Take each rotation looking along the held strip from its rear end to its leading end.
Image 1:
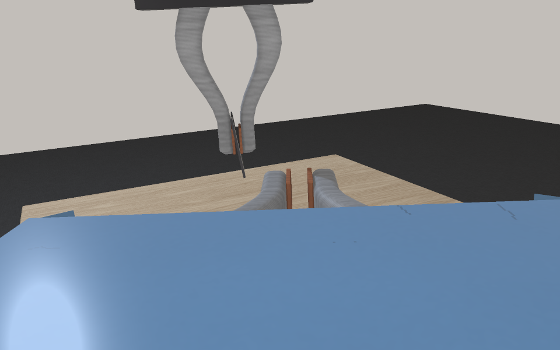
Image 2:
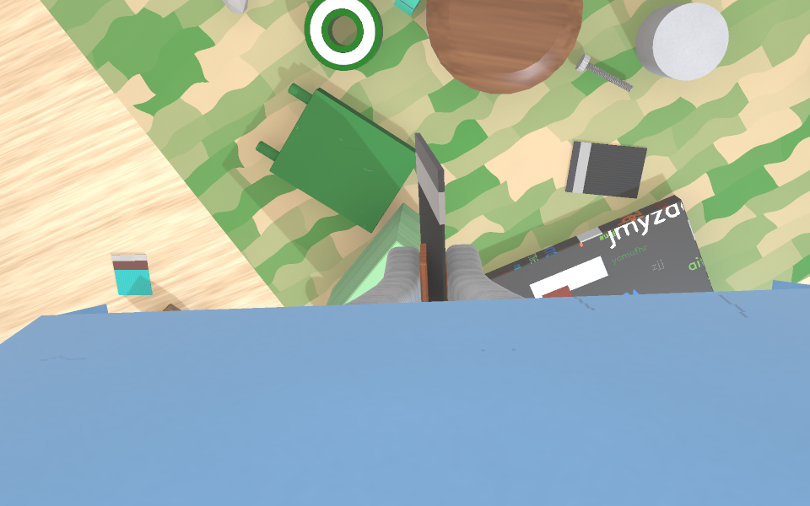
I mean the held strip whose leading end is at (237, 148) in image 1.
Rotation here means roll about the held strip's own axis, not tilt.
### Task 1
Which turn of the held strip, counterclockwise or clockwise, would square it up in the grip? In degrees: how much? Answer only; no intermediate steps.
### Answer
8.3 degrees counterclockwise
